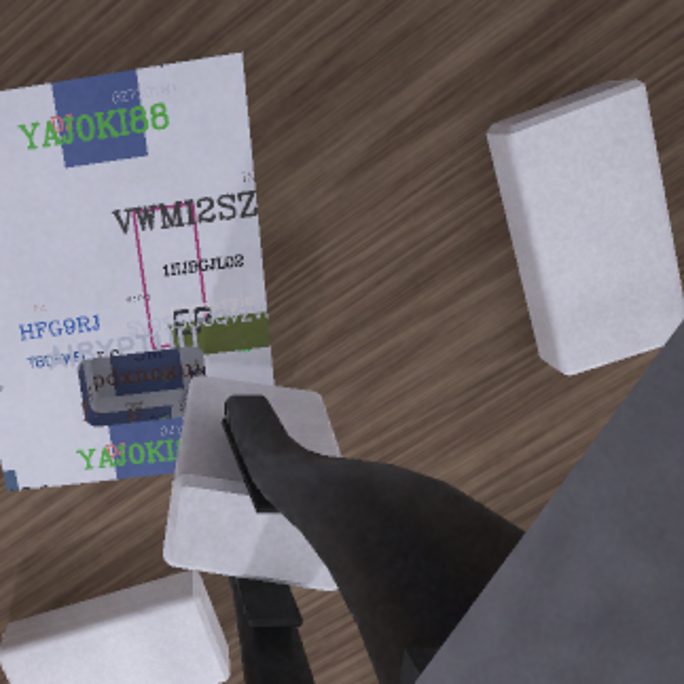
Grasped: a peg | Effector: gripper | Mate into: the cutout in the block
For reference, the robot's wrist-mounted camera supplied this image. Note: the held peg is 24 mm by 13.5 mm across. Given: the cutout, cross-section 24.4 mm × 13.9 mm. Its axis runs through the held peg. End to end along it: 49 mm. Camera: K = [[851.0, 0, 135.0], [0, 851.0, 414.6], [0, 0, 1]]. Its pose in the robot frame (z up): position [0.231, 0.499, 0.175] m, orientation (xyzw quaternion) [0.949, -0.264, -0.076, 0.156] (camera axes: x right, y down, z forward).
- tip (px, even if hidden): (251, 416)
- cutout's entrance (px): (143, 387)
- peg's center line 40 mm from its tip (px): (257, 507)
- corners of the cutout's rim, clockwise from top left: (75, 360), (202, 344), (210, 413), (87, 428)
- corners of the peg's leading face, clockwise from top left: (197, 379), (315, 396), (304, 453), (188, 436)
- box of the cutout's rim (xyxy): [75, 344, 210, 428]
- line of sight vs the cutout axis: 18°
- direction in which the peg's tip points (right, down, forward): [0.11, -0.31, 0.94]
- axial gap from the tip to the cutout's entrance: 8.2 mm
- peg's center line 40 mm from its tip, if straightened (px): (270, 513)
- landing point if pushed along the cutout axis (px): (248, 402)
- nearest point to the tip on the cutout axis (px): (141, 400)

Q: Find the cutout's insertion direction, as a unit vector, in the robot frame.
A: [0.00, 0.00, -1.00]

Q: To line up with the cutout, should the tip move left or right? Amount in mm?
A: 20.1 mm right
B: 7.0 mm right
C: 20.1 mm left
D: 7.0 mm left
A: C

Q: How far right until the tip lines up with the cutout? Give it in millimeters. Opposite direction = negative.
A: -20.1

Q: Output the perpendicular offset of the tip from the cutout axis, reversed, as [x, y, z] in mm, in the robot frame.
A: [-15.8, 12.8, 0.0]

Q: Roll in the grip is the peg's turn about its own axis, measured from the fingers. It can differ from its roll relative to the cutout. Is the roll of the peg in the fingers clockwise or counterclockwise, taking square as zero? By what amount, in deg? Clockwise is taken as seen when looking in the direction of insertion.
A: clockwise, 6°

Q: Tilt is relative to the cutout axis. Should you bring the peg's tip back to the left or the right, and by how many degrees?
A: The left, 3°

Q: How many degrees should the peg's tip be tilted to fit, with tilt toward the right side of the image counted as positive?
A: -3°

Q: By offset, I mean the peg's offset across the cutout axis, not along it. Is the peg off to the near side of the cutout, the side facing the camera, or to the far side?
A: far

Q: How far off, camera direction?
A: 3.4 mm too far from the camera.

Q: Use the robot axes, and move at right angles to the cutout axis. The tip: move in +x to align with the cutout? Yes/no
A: no

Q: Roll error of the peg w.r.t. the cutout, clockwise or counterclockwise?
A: clockwise

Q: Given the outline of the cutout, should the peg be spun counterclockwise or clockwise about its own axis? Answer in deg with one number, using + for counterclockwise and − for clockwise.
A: 15

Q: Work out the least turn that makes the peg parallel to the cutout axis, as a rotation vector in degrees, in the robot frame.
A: [2, 2, 0]
